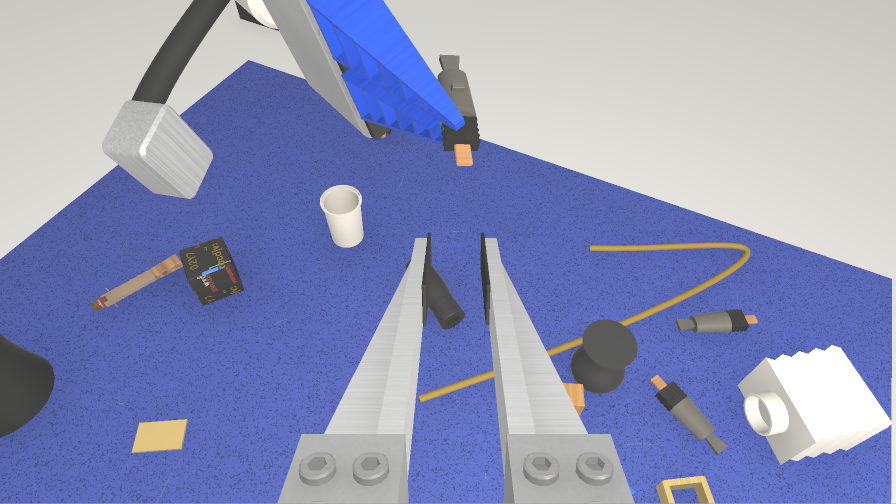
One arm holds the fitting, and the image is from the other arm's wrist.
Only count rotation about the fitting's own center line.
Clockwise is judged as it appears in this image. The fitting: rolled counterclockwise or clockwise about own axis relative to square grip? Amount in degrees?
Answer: 17.6 deg clockwise
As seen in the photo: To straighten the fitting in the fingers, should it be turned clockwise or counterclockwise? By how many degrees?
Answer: 17.6 deg counterclockwise
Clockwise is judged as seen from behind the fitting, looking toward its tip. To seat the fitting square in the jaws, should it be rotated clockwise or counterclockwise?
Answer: clockwise
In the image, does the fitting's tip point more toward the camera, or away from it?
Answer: toward
